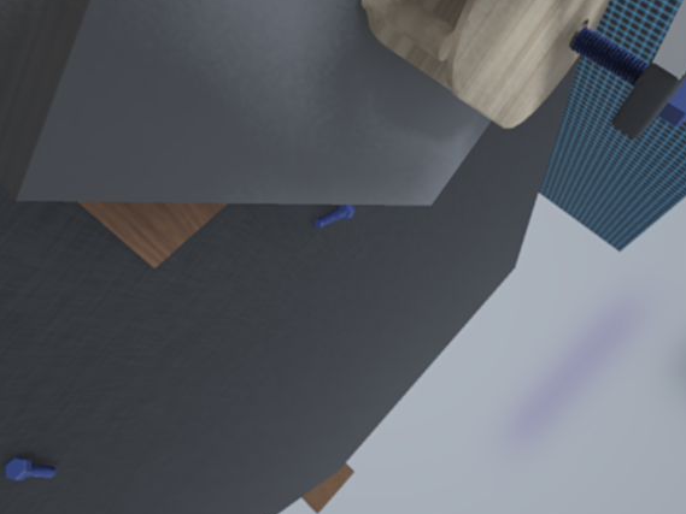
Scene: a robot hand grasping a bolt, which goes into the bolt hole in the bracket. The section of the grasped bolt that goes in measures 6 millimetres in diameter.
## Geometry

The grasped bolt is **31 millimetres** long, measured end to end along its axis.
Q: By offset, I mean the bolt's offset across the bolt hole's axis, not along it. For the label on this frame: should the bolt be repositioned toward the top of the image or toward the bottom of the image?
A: Top
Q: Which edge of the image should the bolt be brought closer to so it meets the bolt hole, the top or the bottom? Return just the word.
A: top
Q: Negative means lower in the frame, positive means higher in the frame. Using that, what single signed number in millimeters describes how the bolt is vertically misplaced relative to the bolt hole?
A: -0.9 mm
